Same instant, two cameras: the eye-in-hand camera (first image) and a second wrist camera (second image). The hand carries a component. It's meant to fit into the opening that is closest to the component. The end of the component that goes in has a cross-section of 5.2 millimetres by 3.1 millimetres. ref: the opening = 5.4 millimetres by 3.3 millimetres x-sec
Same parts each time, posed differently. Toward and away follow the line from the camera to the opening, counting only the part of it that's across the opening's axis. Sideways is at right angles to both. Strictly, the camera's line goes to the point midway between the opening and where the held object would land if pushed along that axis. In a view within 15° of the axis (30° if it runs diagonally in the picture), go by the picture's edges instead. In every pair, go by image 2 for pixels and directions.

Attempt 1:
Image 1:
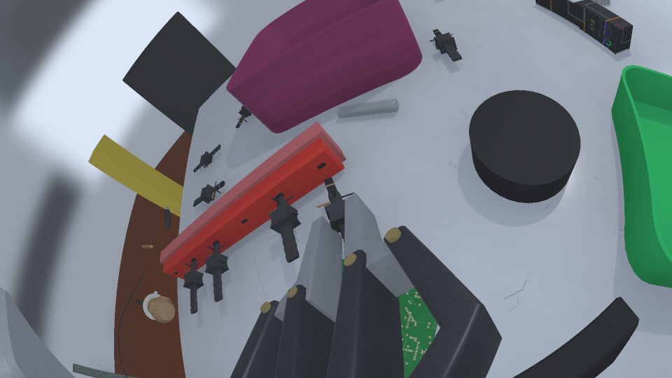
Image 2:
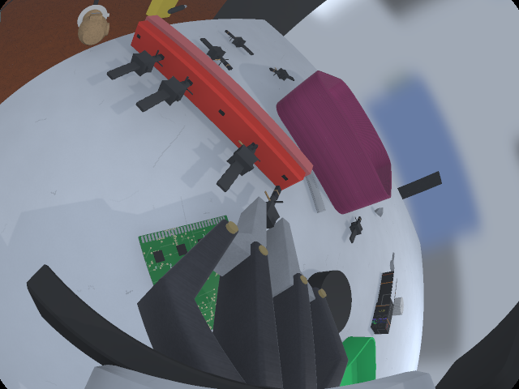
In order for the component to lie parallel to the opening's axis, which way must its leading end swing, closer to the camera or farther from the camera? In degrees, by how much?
0.0 deg
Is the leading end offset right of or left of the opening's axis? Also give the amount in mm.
0.8 mm left
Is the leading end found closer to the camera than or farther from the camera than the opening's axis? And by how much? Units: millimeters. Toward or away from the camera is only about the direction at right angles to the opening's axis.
1.6 mm farther
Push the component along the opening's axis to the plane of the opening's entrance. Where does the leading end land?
[283, 178]

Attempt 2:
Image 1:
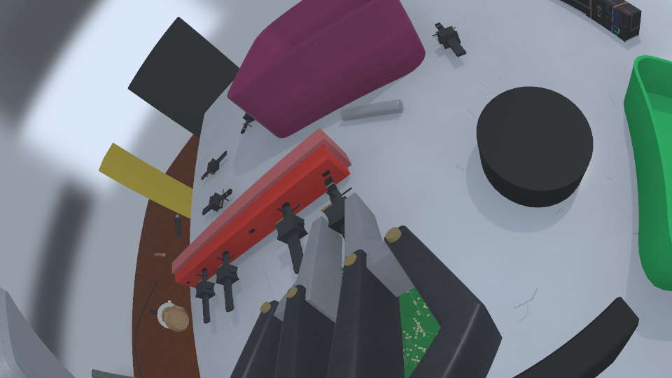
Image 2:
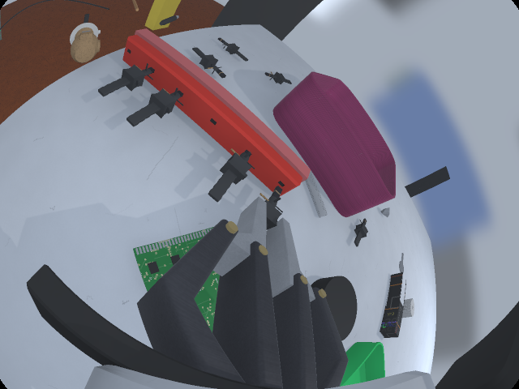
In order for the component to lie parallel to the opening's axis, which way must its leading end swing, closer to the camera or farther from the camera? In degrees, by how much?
0.0 deg
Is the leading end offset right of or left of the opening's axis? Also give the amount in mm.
0.0 mm
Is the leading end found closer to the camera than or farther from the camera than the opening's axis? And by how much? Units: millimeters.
0.0 mm
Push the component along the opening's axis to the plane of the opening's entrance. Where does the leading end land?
[281, 183]

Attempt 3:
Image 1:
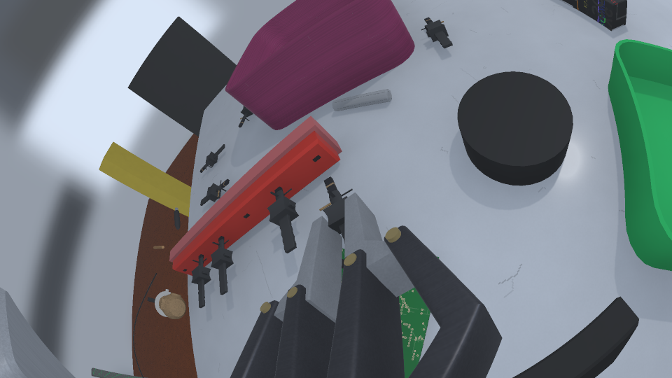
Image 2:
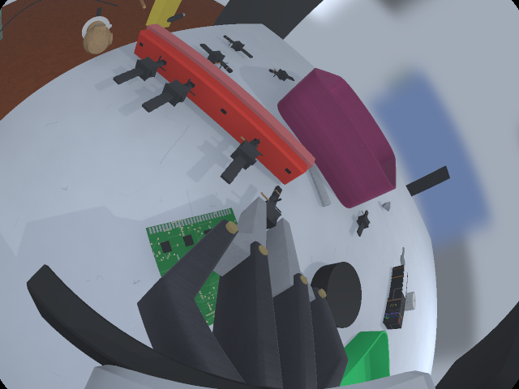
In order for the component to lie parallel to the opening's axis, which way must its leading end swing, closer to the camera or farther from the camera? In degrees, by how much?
0.0 deg
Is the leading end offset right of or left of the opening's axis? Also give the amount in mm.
0.6 mm left
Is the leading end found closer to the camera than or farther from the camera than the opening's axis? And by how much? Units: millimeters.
3.2 mm farther
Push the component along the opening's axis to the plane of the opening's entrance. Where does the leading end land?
[286, 173]

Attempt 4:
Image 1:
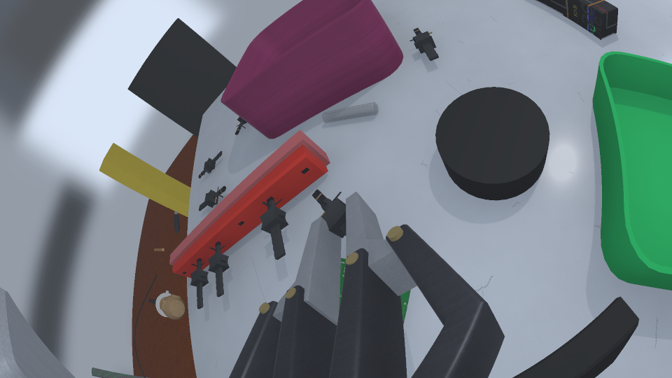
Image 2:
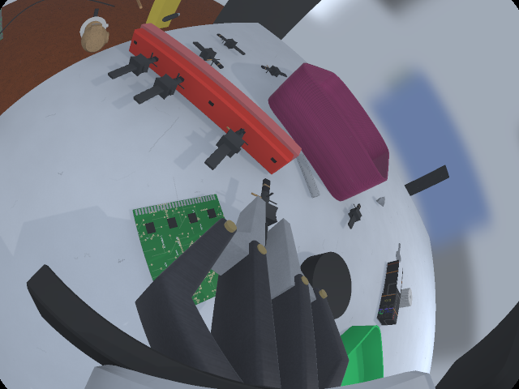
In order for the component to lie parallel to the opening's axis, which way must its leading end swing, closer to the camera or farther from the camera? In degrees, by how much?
4.1 deg farther
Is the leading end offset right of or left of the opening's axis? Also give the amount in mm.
3.3 mm right
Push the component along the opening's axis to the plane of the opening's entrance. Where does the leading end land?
[277, 162]

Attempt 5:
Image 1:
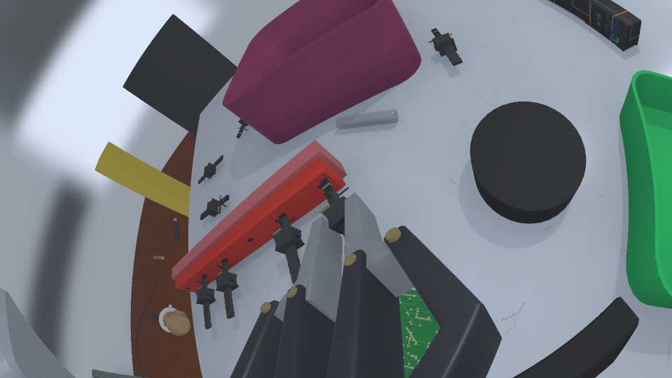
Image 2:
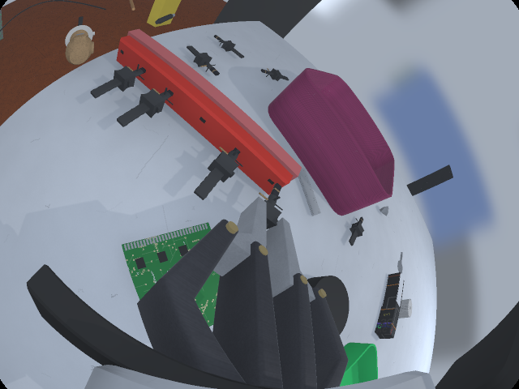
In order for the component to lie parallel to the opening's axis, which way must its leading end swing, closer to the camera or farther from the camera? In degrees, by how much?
2.9 deg farther
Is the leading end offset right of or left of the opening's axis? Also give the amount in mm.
6.4 mm right
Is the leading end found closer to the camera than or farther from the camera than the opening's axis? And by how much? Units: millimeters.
3.3 mm closer
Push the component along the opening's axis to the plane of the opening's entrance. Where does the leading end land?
[279, 183]

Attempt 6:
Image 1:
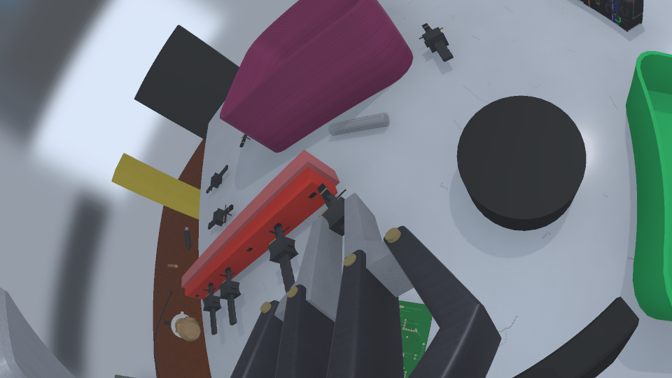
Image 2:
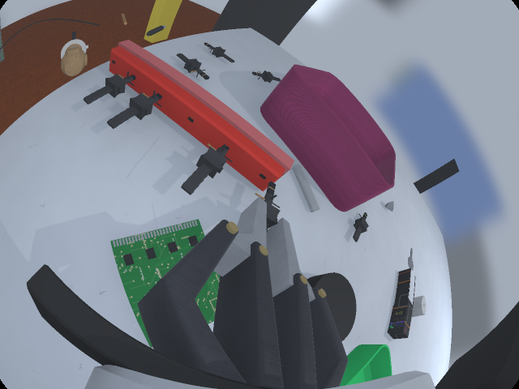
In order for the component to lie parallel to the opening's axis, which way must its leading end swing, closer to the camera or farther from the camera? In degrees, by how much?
2.5 deg farther
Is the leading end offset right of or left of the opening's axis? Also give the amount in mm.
9.0 mm right
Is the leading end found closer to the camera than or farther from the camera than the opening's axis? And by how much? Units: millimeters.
0.4 mm farther
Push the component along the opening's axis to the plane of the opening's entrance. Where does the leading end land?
[272, 182]
